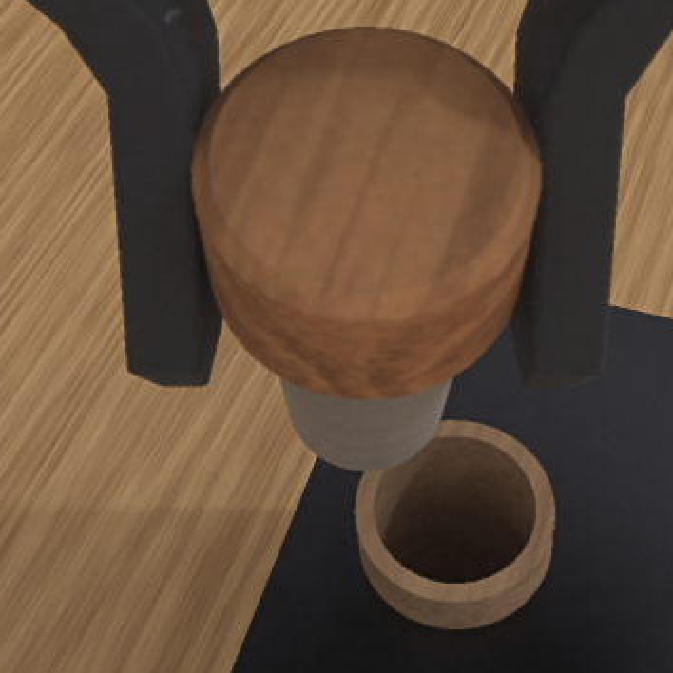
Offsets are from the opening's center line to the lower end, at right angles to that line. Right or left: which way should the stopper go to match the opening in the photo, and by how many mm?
Right, 6 mm
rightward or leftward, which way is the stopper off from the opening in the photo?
leftward
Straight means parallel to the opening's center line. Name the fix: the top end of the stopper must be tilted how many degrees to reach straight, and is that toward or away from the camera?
9 degrees away from the camera
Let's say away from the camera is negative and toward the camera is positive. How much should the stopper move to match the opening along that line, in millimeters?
-2 mm
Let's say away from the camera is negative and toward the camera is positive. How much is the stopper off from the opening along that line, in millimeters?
+2 mm
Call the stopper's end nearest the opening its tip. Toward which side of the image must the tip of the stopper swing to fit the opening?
Right
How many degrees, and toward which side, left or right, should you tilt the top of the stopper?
3 degrees, left
